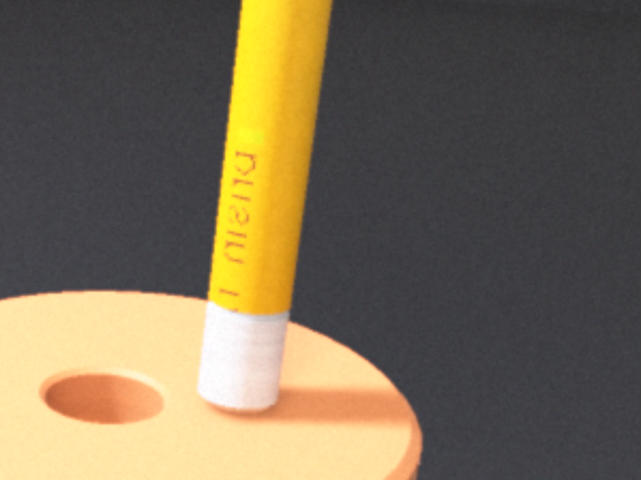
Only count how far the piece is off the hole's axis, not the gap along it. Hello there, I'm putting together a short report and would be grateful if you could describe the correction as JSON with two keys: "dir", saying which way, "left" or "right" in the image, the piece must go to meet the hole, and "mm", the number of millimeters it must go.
{"dir": "left", "mm": 16.6}
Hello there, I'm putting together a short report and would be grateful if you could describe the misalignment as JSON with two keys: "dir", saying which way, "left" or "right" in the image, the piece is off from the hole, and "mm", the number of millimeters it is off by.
{"dir": "right", "mm": 16.6}
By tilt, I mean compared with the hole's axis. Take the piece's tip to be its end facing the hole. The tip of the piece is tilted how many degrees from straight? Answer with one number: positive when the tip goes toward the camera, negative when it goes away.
+4°
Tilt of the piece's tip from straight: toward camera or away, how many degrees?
Toward, 4°
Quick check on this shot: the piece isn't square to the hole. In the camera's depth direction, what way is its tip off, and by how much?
Toward the camera, 4°
